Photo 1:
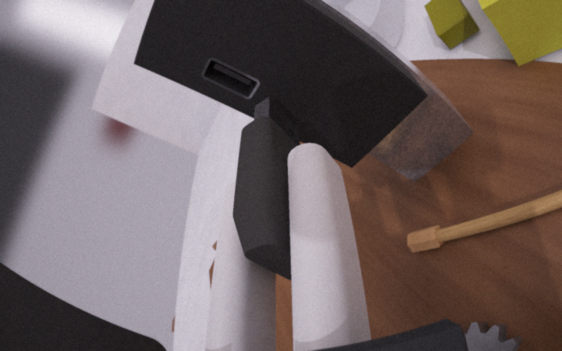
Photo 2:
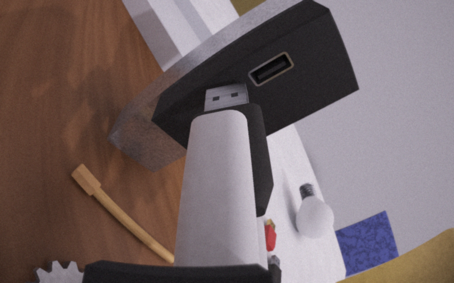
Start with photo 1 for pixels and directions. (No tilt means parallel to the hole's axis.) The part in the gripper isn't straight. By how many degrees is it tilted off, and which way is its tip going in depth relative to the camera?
2°, tip away from the camera
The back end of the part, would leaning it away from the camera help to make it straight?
Yes
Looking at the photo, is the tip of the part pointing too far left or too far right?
It's pointing too far left.
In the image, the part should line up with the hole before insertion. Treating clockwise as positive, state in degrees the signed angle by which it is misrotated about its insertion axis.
+22°
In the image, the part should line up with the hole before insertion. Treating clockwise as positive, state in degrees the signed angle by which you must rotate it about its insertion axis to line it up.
-22°
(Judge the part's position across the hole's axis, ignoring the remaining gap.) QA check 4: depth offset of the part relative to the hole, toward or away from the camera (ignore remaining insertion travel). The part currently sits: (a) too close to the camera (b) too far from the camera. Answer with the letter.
b
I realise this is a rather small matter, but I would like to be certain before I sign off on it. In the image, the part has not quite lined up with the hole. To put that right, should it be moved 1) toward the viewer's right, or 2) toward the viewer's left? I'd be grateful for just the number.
2
